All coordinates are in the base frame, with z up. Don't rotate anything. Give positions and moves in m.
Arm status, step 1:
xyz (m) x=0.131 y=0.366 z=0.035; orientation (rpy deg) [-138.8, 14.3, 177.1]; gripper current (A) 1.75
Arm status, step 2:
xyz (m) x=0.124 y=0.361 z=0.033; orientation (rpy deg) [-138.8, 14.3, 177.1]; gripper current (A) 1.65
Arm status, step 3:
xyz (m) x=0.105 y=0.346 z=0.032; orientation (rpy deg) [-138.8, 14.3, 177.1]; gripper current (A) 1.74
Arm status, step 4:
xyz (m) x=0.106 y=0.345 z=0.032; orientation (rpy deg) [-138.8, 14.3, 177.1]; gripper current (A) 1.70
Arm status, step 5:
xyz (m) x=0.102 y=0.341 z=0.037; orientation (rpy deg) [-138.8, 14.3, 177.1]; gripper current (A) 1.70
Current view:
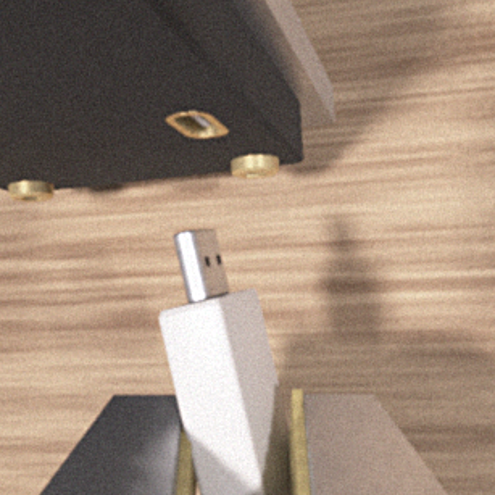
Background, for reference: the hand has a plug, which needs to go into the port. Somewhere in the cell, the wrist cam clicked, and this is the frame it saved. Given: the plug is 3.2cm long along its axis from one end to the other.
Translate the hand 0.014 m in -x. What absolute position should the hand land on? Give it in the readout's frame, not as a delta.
x=0.088 y=0.341 z=0.037
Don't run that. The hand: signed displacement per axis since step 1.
x=-0.029 y=-0.025 z=0.002
